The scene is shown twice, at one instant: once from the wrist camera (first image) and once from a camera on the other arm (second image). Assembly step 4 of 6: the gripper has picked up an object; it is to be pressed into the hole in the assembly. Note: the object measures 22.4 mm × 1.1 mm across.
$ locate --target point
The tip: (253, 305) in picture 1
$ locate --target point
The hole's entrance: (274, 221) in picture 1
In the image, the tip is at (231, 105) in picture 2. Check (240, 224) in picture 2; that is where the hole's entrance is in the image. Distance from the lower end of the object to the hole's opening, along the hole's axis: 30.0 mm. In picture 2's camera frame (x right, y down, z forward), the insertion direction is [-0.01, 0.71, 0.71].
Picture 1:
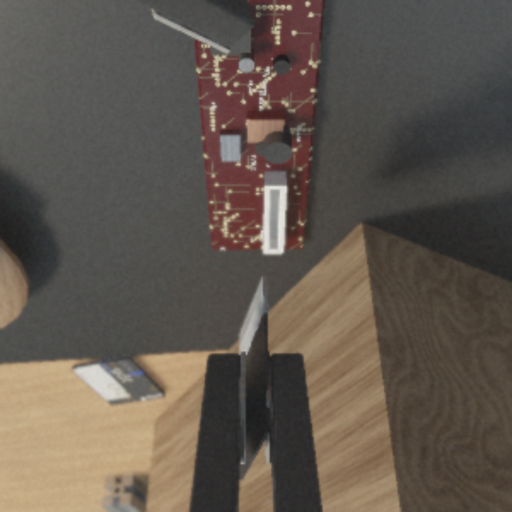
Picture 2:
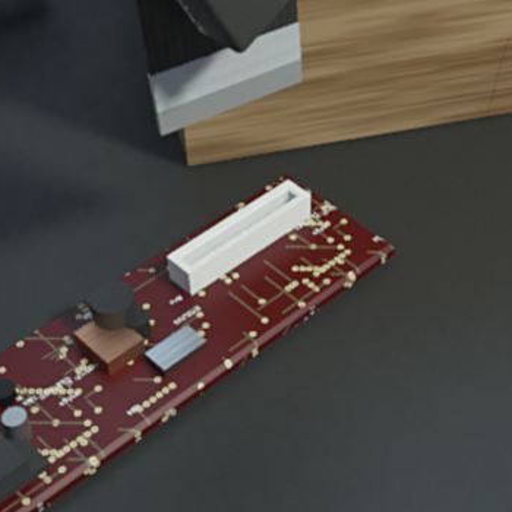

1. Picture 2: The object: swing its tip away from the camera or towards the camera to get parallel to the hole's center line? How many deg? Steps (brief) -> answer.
Tip at (231, 105)
10 mm back along its center line: (225, 47)
If it were straight, that would be at (227, 46)
The difference has a component of 1.1 px towards the camera
At about 4.21 px/mm, that's 1.1 / 4.21 = 0.3 mm
Its rear end leans asin(0.3 / 10) = 2° that way, so its tip points away from the camera
So: 2° towards
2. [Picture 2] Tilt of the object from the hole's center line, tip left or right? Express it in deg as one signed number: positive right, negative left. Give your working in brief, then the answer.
Tip at (231, 105)
10 mm back along its center line: (225, 47)
If it were straight, that would be at (227, 46)
The difference has a component of 2.8 px left
At about 7.42 px/mm, that's 2.8 / 7.42 = 0.4 mm
Its rear end leans asin(0.4 / 10) = 2° that way, so its tip points right
So: 2
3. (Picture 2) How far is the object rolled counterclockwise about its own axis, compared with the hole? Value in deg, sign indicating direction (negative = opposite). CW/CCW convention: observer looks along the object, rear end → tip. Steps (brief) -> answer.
Across its tip, its midline runs from (160, 133) to (300, 79)
Matched to the hole, that would run from (170, 143) to (289, 70)
So it's rolled about 14° clockwise
So: -14
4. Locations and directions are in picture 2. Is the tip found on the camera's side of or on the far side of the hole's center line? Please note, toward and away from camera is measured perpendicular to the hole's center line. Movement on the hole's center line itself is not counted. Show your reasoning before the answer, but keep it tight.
Picture 2: tip at (231, 105), hole at (240, 224)
Picture 1: tip at (253, 305), hole at (274, 221)
Let g be the gap along the axis, d the offset away from picture 2's camera, and s the offset to the right in picture 2
s ≈ -0.1 mm
In picture 2 it looks 16.9 mm out along the axis: 0.73 g + 0.68 d = 16.9
In picture 1 it looks -5.5 mm across the axis (right is positive): 0.75 d - 0.66 s = -5.5
Solving: g = 30.1 mm, d = -7.4 mm
So: camera's side
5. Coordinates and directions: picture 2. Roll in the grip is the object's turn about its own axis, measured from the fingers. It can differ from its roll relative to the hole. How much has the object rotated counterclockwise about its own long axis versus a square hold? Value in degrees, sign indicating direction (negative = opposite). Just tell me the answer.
-14
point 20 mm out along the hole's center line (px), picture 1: (276, 282)
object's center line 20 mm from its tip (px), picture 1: (253, 381)
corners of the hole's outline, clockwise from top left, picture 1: (270, 190), (280, 190), (278, 249), (269, 249)
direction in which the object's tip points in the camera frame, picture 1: [-0.02, -0.76, 0.65]
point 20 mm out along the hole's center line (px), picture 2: (234, 129)
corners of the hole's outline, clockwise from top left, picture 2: (180, 256), (287, 188), (297, 195), (190, 264)
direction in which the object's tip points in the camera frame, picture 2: [0.02, 0.69, 0.73]
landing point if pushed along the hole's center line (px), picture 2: (242, 256)
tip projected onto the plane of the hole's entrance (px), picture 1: (253, 209)
